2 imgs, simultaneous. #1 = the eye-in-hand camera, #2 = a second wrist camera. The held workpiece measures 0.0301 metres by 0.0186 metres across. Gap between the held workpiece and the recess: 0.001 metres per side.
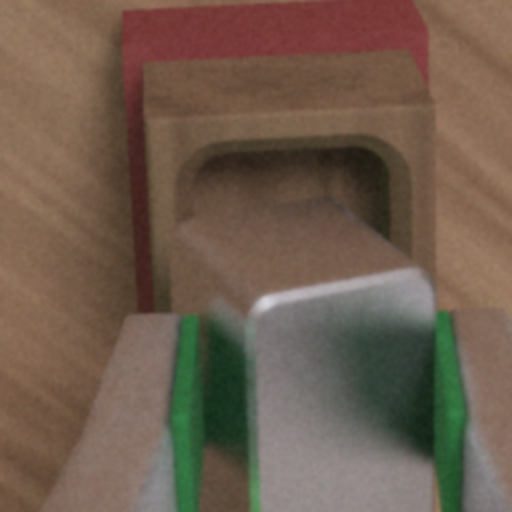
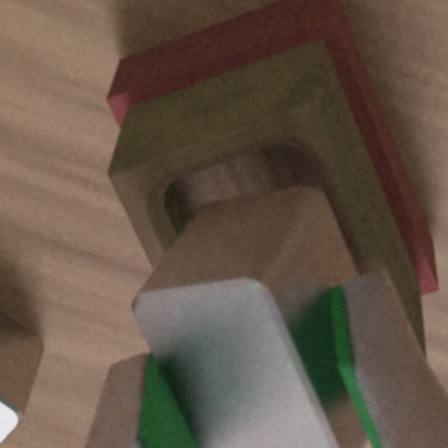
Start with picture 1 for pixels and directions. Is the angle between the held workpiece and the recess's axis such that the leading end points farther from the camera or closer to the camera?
closer
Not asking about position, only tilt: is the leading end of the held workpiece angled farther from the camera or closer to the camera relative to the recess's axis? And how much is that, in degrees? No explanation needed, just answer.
4° closer
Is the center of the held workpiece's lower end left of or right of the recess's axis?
left
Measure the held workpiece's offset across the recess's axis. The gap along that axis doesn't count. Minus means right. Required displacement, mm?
-4.5 mm
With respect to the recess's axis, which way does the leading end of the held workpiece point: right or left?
left
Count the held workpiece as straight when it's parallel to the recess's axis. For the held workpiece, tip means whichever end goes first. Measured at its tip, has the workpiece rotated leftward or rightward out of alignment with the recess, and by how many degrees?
Leftward, 18°
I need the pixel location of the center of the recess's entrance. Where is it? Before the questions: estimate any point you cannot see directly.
(296, 300)
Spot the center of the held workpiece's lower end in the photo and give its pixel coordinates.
(259, 344)
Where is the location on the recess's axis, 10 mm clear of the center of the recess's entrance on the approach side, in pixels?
(304, 339)
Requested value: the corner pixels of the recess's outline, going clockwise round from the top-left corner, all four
(191, 160), (392, 150), (394, 432), (204, 442)
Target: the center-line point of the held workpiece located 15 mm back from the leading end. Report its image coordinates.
(319, 407)
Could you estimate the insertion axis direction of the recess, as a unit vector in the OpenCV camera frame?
[-0.04, -0.34, 0.94]
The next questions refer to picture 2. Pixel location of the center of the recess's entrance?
(270, 271)
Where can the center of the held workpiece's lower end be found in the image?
(298, 292)
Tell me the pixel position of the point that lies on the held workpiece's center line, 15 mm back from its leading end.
(257, 364)
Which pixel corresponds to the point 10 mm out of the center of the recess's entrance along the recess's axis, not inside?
(267, 310)
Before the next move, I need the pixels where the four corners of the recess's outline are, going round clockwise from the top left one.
(152, 193), (299, 143), (384, 345), (243, 387)
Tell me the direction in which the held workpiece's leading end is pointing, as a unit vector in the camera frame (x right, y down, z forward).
[0.38, -0.53, 0.76]
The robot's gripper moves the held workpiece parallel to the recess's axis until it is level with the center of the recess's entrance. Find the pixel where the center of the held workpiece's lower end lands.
(299, 256)
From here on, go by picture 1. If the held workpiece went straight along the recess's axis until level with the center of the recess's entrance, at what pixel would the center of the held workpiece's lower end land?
(254, 308)
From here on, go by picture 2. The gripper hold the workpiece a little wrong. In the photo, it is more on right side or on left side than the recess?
Right side
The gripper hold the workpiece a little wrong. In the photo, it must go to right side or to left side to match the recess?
Left side
